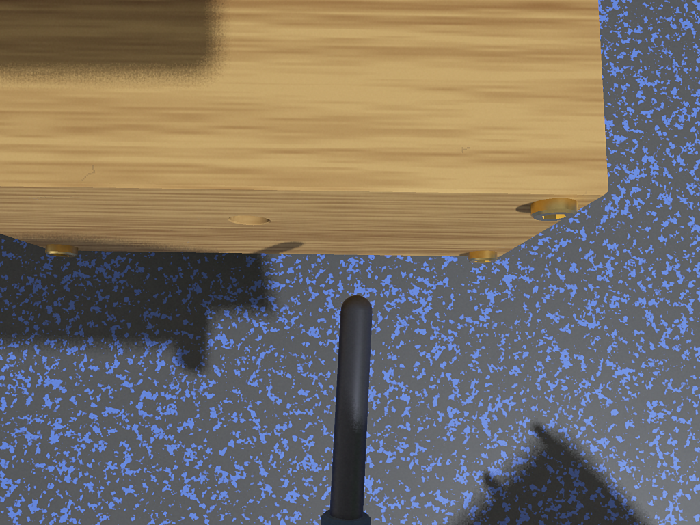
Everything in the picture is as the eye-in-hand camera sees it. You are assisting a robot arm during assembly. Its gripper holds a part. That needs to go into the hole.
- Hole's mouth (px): (249, 220)
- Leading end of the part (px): (357, 295)
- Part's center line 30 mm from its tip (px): (347, 483)
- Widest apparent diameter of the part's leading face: 14 px
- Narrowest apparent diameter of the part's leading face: 1 px
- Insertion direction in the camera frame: [0.01, -0.99, 0.15]
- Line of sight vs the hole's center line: 77.6 degrees
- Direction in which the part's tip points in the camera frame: [0.05, -0.99, 0.15]
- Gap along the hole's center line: 12.6 mm
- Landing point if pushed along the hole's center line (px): (358, 221)
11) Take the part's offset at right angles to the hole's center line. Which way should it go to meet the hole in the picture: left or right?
Left
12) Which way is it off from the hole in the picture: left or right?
Right
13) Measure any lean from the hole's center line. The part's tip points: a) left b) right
b
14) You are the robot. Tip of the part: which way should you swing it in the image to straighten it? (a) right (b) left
b
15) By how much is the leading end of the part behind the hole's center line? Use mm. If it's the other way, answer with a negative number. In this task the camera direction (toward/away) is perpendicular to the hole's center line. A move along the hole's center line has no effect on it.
-2.1
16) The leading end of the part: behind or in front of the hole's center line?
In front
